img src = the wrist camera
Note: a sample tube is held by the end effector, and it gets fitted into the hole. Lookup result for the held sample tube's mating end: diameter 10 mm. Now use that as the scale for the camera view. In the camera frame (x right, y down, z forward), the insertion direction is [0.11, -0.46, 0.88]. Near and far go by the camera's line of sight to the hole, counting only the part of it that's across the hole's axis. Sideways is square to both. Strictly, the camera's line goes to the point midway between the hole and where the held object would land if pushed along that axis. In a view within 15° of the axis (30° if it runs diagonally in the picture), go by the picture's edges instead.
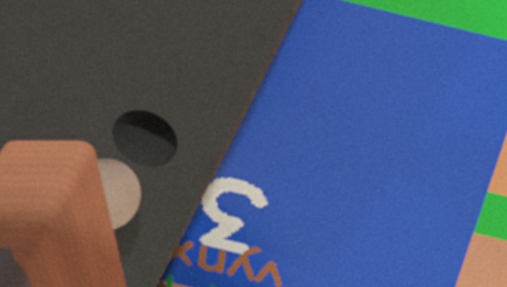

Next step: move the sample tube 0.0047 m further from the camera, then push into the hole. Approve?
No. Swing the sample tube's back end 15° to the right and 28° further from the camera, pivoting on its tip. Then make that move, and push it straight in.
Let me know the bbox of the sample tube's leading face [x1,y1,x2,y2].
[76, 161, 139, 225]
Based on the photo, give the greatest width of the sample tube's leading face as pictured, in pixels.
64 px
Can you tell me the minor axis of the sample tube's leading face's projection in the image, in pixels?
62 px
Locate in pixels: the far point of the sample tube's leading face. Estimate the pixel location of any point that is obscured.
[86, 217]
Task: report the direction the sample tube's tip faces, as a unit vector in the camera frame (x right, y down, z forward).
[0.02, 0.06, 1.00]
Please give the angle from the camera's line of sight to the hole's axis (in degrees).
39°
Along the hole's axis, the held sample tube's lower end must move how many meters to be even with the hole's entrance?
0.0201 m
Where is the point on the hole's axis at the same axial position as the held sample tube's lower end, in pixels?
[92, 213]
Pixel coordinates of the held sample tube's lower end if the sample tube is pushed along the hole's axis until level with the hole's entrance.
[159, 121]
